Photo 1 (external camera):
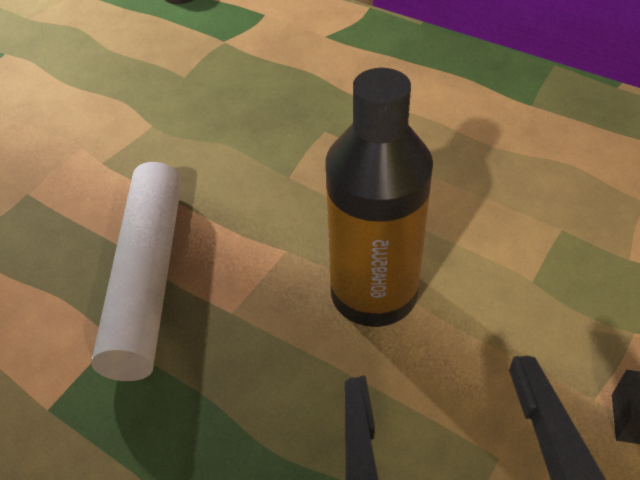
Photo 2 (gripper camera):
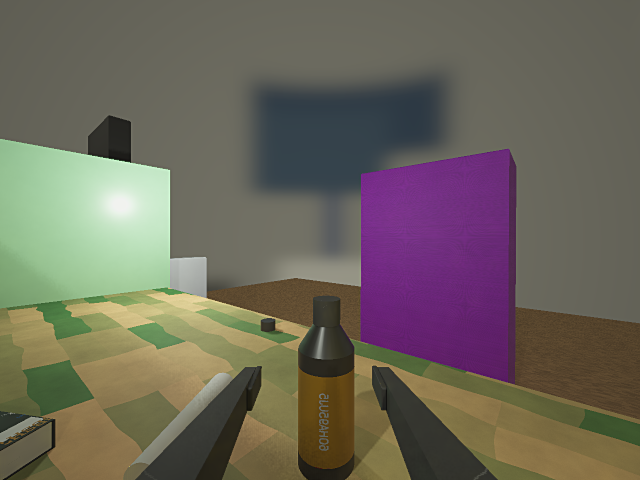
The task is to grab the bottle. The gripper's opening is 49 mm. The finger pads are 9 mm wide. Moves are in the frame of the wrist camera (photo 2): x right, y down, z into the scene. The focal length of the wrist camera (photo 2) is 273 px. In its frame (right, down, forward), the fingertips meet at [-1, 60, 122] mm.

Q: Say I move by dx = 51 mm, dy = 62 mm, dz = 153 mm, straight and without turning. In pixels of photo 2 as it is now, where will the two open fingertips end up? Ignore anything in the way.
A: [345, 361] and [393, 361]

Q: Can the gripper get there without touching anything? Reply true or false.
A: false
